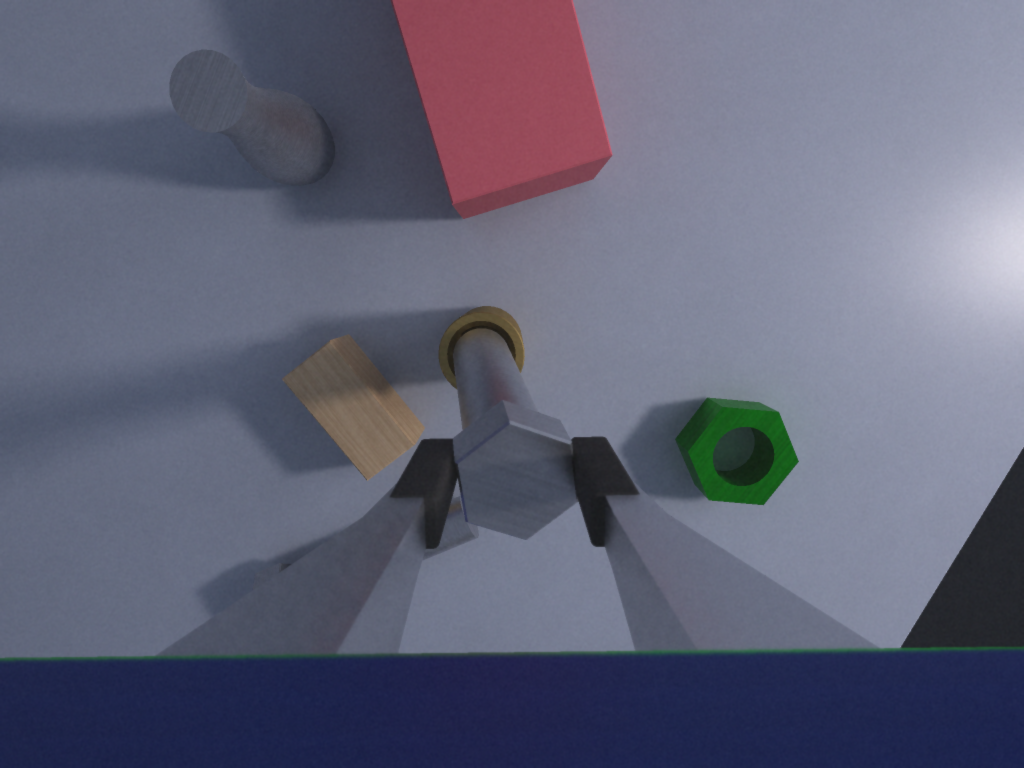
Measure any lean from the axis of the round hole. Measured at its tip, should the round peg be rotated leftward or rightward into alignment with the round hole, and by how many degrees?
Rightward, 7.0°
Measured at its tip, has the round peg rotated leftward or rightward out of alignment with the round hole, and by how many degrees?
Leftward, 7.0°
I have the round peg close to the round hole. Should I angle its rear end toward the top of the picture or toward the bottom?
Top
